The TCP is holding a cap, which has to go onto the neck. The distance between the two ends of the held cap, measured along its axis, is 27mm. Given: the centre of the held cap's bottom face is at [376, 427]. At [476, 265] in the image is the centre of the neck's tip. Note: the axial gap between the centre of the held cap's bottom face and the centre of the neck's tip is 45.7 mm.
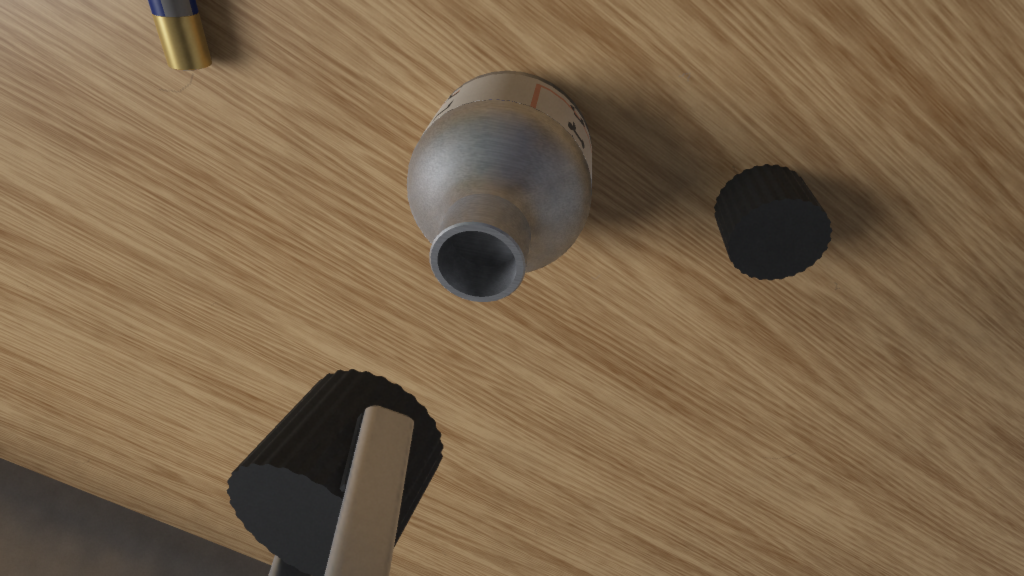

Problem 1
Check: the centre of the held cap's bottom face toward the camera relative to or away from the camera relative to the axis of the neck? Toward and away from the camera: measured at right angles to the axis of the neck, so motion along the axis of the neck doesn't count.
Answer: Away

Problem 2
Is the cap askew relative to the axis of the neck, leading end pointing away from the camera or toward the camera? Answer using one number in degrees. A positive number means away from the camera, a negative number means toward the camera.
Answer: 2

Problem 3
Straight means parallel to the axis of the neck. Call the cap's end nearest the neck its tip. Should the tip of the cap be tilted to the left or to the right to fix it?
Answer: The tip should be tilted to the left.
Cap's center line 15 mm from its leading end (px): [339, 478]
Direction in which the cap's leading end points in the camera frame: [0.31, -0.49, 0.82]
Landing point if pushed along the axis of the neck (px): [425, 303]
